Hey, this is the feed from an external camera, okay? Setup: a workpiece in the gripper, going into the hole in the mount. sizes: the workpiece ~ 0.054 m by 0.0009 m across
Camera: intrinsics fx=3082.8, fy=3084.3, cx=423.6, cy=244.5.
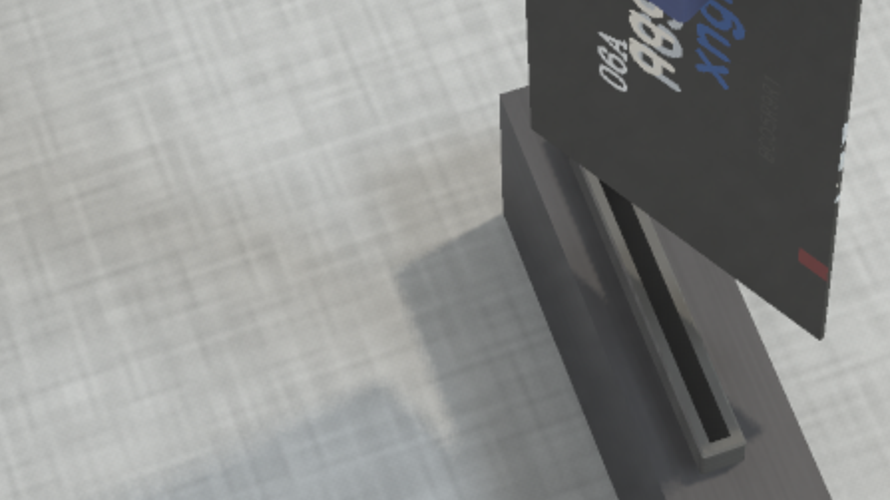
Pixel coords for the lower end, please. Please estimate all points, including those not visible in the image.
[674, 231]

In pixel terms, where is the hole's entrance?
[649, 273]

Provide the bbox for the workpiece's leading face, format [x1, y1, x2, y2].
[538, 130, 816, 336]

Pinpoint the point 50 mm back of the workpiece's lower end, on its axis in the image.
[679, 26]

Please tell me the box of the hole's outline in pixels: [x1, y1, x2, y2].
[573, 113, 731, 443]

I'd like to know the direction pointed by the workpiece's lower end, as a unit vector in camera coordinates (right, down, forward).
[0.05, 0.52, 0.85]

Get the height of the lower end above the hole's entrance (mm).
10 mm

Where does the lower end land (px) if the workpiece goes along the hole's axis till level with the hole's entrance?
[671, 264]

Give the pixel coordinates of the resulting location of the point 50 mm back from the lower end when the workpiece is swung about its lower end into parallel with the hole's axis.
[687, 43]

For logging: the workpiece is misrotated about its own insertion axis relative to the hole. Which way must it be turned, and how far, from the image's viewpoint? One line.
clockwise 28 degrees

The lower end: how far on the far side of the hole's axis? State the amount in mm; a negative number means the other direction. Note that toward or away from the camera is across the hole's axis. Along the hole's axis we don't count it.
2

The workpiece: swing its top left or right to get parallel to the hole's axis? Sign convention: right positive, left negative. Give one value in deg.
1

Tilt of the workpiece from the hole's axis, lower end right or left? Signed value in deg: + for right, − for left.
1

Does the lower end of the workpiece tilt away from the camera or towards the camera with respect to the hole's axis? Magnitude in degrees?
Towards, 3 degrees

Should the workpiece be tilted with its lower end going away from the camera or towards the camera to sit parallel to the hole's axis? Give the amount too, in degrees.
Away, 3 degrees

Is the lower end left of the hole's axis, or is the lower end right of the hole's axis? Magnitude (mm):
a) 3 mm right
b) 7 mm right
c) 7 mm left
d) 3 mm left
a

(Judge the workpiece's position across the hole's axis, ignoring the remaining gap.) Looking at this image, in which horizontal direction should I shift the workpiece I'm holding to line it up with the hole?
To the left.
